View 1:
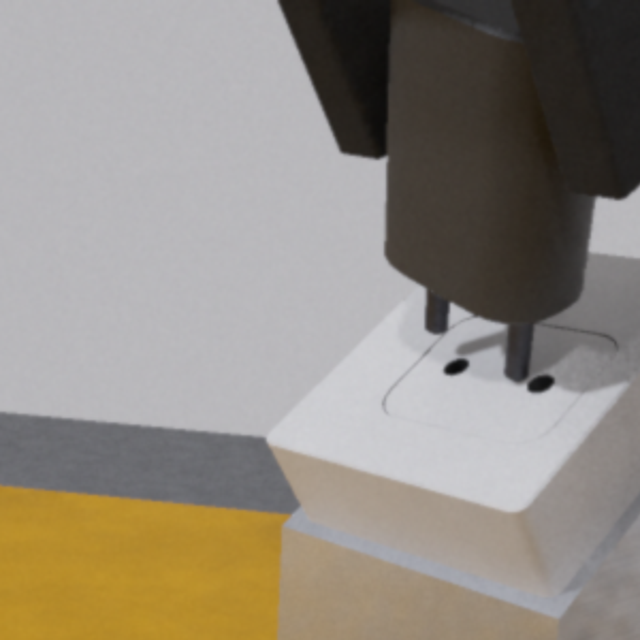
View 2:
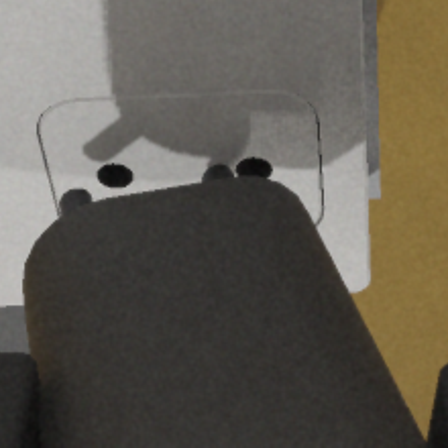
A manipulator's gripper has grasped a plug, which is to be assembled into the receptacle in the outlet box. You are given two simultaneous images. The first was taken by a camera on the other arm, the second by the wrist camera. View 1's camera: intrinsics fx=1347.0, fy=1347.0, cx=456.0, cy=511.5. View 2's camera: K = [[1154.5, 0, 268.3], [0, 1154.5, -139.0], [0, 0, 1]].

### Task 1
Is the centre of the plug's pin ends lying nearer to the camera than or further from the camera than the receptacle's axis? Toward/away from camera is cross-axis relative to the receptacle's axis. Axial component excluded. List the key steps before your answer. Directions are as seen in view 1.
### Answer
View 1: tip at (475, 352), receptacle at (497, 375)
View 2: tip at (147, 187), receptacle at (184, 173)
Let g be the gap along the axis, d the offset away from view 1's camera, and s the offset to the right in view 1
s ≈ -2.2 mm
In view 1 it looks 5.1 mm out along the axis: 0.83 g + 0.56 d = 5.1
In view 2 it looks 2.2 mm out along the axis: 0.75 g - 0.35 d - 0.56 s = 2.2
Solving: g = 3.3 mm, d = 4.3 mm
Answer: further
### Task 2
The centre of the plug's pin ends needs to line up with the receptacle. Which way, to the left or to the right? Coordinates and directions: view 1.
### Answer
right
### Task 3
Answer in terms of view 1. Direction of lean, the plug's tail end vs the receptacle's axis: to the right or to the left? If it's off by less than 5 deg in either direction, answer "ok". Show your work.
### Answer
Tip at (475, 352)
50 mm back along its center line: (498, 77)
If it were straight, that would be at (376, 92)
The difference has a component of 119.0 px to the right
At about 6.65 px/mm, that's 119.0 / 6.65 = 17.9 mm
Its tail end leans asin(17.9 / 50) = 21° that way, so its tip points to the left
Answer: right
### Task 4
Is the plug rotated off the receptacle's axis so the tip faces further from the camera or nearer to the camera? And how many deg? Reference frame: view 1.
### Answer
further, 4 deg
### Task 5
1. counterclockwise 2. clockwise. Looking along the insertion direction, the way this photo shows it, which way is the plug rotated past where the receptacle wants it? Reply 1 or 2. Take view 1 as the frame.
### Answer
2
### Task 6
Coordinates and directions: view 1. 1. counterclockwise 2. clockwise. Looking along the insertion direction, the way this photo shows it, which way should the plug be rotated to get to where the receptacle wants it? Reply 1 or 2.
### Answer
1
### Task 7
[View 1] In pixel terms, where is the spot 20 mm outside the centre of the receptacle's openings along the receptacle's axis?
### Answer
(462, 281)
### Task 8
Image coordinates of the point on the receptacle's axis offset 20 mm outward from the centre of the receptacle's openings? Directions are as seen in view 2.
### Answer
(174, 301)
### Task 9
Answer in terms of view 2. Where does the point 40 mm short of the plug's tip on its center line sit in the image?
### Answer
(216, 413)
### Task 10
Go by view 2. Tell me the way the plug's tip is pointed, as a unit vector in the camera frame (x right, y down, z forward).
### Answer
[-0.27, -0.32, 0.91]
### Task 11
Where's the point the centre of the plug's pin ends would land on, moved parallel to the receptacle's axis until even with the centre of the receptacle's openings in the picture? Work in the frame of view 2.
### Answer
(149, 168)
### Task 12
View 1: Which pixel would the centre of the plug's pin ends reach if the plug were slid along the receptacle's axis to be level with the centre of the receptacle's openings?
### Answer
(480, 367)
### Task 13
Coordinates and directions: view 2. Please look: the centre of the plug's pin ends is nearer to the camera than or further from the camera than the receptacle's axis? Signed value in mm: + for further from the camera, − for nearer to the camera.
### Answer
-0.3
